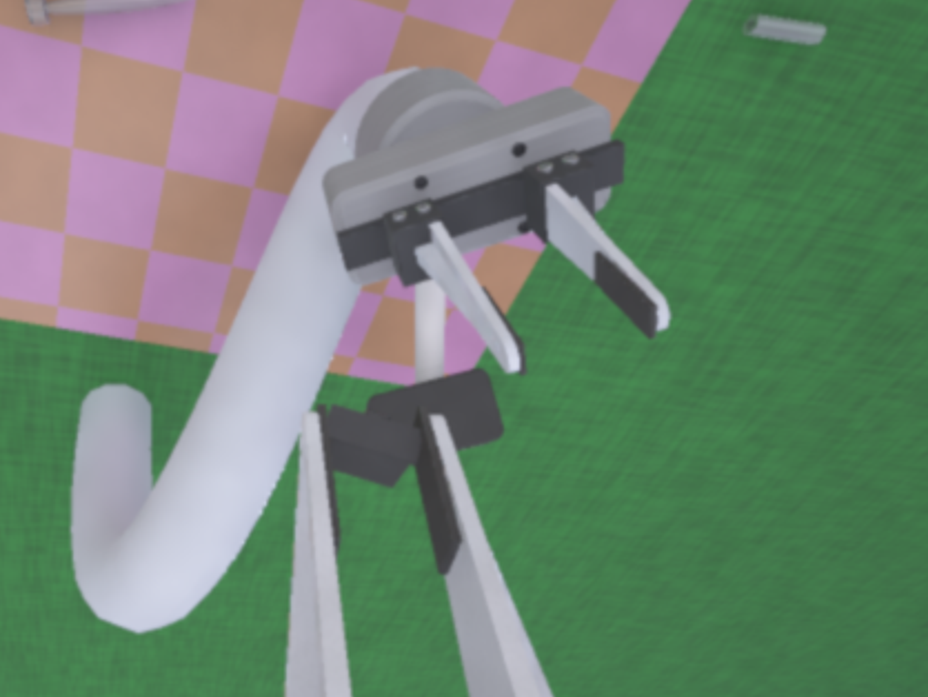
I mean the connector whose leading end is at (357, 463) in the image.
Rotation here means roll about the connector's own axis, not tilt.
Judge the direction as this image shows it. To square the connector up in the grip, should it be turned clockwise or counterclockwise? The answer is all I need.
Counterclockwise
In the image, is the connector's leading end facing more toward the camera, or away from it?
Away
